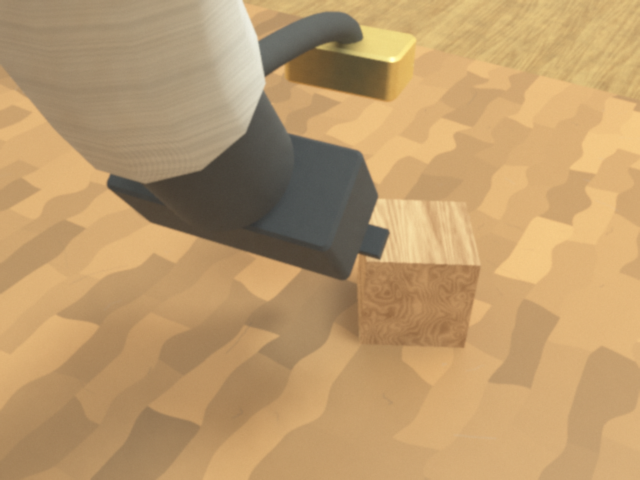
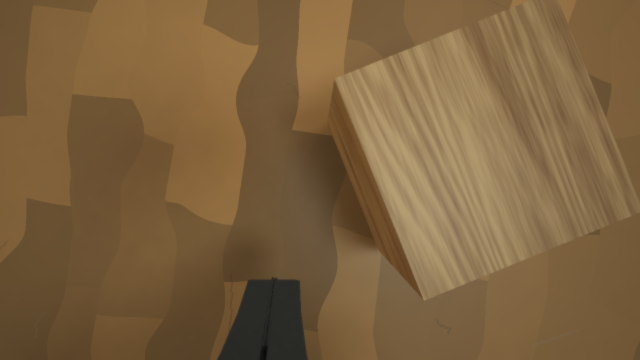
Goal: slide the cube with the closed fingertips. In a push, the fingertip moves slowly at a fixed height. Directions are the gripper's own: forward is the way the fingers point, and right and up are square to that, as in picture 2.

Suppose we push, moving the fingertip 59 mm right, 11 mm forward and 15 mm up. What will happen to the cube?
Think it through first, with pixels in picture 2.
The push goes from (275, 289) to (480, 228).
In picture 2, it goes mostly right.
The center of mass is at (443, 154). Projected to the push's height, it's at (471, 148).
The push's line passes below the center of mass.
Pushing right, below the center of mass, turns it counterclockwise.
Answer: It slides, and turns counterclockwise by about 30° (seen from above).

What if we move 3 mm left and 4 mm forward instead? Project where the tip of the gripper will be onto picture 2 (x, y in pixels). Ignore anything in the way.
(267, 276)

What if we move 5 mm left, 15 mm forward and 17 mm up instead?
(259, 211)

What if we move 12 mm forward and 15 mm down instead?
(282, 283)

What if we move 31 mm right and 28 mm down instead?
(370, 340)
